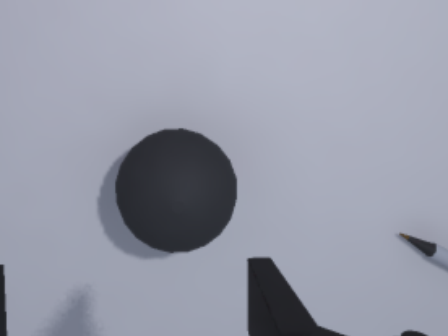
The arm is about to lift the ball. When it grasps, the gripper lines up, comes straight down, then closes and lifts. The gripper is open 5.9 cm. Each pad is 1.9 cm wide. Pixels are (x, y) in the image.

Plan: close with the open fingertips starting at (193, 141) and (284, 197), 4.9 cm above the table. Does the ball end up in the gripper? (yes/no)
no
